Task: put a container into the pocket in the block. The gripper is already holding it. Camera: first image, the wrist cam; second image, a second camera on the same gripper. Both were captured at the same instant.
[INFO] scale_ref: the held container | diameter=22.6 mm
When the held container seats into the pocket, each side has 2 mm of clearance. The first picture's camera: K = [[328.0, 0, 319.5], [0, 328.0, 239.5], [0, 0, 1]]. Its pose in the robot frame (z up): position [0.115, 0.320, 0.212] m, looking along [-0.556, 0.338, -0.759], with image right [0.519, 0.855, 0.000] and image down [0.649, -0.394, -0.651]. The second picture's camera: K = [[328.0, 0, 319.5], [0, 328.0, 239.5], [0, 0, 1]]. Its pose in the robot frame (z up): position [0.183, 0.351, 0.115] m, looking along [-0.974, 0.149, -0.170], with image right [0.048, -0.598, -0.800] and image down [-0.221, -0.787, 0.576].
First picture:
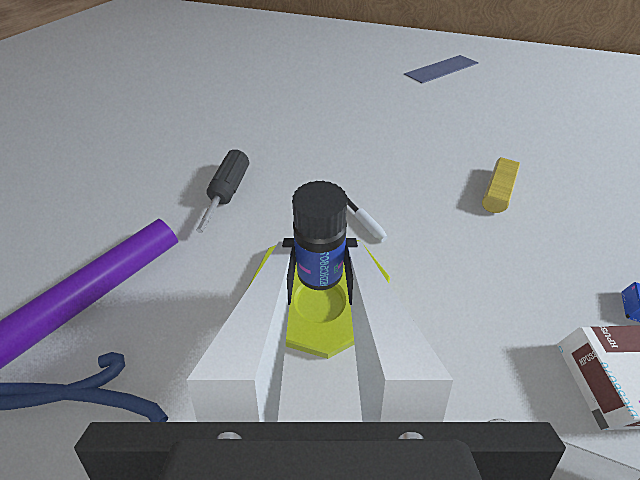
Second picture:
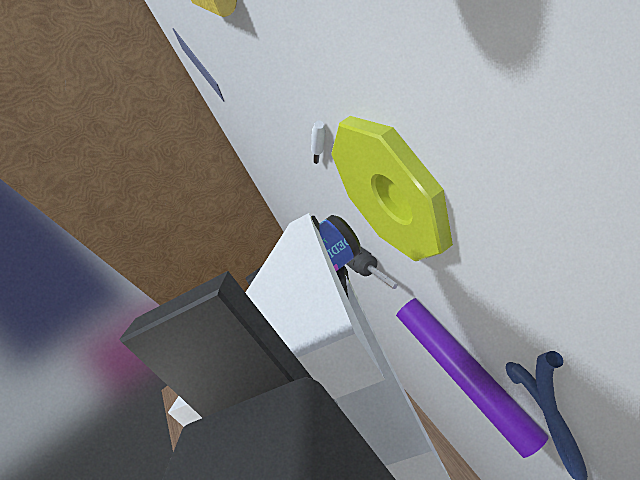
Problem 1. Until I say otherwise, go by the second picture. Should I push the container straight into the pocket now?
Yes. It's lined up and straight, so slide it straight in.
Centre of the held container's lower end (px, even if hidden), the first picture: (320, 273)
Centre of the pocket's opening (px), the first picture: (320, 299)
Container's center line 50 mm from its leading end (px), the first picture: (319, 198)
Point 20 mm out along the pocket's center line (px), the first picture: (320, 279)
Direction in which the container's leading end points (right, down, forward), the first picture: [0.00, 0.65, 0.76]
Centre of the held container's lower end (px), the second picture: (347, 232)
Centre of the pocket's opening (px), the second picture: (390, 200)
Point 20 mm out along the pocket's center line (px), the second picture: (358, 223)
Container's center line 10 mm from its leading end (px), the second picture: (331, 244)
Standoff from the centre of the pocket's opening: 27.2 mm
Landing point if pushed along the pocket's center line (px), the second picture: (391, 200)
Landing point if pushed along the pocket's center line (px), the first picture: (320, 300)

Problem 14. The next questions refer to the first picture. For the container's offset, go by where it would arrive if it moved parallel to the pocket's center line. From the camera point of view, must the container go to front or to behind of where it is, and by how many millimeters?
To behind, 1.2 mm
